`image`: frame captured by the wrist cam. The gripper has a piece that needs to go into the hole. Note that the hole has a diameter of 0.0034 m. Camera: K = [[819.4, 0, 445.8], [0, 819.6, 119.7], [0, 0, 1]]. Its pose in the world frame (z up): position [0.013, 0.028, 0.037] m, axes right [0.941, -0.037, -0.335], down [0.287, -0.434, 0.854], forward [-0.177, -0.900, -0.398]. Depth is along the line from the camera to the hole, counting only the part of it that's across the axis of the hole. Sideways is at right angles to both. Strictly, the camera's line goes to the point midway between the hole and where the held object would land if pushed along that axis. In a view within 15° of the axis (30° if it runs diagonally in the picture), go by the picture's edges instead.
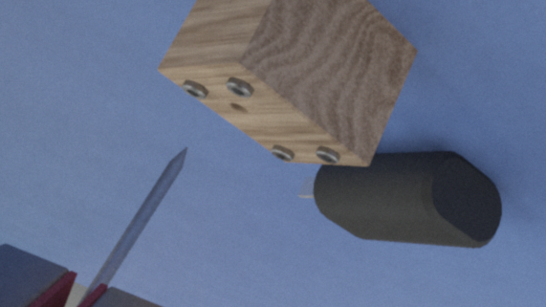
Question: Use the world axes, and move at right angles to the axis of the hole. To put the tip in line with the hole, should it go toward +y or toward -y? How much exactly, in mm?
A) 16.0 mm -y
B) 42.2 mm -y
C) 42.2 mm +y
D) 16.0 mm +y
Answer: A
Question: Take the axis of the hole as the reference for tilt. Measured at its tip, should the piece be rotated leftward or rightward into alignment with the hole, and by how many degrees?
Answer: Leftward, 4°
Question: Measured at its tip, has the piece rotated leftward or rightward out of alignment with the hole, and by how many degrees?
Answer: Rightward, 4°
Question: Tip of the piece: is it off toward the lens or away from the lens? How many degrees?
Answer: Away from the lens, 2°
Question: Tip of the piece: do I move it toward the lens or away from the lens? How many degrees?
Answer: Toward the lens, 2°
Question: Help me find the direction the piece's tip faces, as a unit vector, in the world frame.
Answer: [0.05, -0.07, -1.00]
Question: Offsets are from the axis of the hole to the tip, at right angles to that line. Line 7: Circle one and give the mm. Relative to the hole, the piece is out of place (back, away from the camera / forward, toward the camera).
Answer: Forward, toward the camera, 15.7 mm
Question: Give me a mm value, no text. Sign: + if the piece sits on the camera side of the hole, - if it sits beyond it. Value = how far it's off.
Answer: 15.7
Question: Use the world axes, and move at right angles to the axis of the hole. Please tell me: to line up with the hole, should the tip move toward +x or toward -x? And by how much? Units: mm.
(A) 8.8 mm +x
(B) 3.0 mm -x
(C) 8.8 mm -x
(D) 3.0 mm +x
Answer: B
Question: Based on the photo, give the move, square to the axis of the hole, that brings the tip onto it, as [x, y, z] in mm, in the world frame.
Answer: [-3.0, -16.0, 0.0]
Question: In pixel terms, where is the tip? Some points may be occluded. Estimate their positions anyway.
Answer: x=187, y=147
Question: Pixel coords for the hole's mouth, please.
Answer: x=238, y=108
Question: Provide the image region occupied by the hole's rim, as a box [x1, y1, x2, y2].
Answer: [229, 103, 247, 113]
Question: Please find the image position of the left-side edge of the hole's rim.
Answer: x=229, y=104
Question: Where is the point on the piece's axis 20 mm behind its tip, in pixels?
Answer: x=114, y=261
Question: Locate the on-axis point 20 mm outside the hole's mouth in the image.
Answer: x=187, y=207
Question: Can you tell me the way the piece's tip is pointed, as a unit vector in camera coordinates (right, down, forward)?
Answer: [0.38, -0.81, 0.45]
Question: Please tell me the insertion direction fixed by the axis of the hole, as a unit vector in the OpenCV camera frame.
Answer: [0.34, -0.85, 0.40]
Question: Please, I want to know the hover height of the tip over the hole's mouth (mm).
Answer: 14.6 mm
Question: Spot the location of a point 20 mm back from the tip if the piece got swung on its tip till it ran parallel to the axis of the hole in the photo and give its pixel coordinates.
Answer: x=123, y=266
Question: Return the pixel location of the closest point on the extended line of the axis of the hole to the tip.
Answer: x=201, y=179
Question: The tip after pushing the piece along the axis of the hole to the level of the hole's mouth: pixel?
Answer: x=228, y=69
